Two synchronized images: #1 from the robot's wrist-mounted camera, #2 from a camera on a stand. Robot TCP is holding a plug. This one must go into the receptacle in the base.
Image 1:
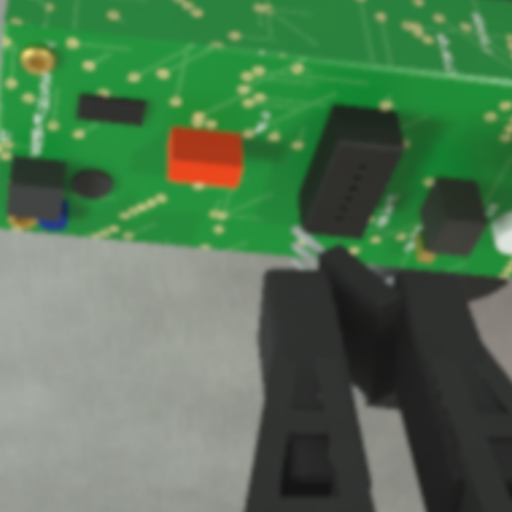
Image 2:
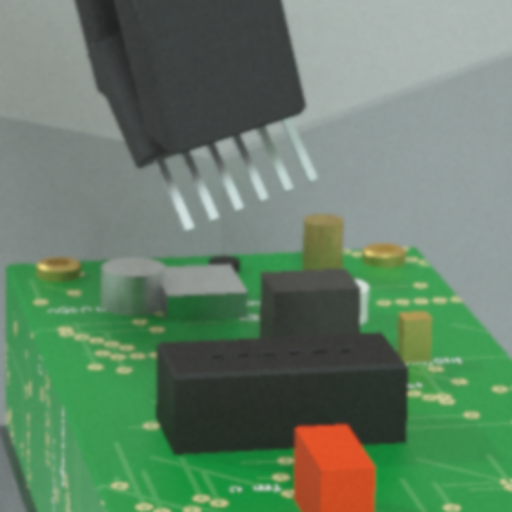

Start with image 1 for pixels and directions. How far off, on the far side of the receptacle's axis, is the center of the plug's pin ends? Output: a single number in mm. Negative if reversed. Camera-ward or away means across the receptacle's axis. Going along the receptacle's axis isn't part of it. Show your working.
Image 1: leading end at [294, 266], receptacle at [351, 194]
Image 2: leading end at [251, 205], receptacle at [281, 352]
Let g be the gap along the axis, d the offset away from image 1's camera, and s the offset to the right in image 1
s ≈ -9.5 mm
In image 1 it looks 8.7 mm out along the axis: 0.79 g + 0.62 d + 0.02 s = 8.7
In image 2 it looks -3.0 mm across the axis (right is positive): 0.85 d - 0.53 s = -3.0
Solving: g = 18.7 mm, d = -9.5 mm
=> -9.5

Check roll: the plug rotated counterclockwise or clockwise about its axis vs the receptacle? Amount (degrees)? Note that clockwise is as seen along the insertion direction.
7° counterclockwise

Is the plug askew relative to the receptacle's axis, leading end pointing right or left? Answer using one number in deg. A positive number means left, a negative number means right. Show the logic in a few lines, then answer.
Leading end at [294, 266]
10 mm back along its center line: [340, 308]
If it were straight, that would be at [301, 330]
The difference has a component of 41.4 px right
At about 7.71 px/mm, that's 41.4 / 7.71 = 5.4 mm
Its rear end leans asin(5.4 / 10) = 33° that way, so its leading end points left
=> 33

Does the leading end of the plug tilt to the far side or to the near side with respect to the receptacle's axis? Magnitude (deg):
11° to the far side

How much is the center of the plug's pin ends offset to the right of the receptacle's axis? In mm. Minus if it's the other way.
-9.5

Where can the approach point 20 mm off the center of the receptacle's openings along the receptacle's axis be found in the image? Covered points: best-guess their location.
[369, 305]

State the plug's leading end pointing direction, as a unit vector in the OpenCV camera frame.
[-0.49, -0.38, 0.78]

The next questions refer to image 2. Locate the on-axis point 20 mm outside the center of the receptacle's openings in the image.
[285, 154]

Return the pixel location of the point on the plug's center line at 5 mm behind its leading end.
[229, 155]

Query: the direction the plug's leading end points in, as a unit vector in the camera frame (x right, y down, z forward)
[0.39, 0.91, -0.16]

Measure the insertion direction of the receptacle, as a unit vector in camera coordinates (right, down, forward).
[0.00, 0.96, 0.27]

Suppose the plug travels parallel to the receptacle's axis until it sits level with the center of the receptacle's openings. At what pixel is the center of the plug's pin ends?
[248, 397]

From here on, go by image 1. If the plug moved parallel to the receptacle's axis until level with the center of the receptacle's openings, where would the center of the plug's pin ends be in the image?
[283, 162]

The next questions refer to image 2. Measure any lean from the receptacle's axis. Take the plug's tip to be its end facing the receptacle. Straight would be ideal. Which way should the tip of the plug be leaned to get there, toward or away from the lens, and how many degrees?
Away from the lens, 24°
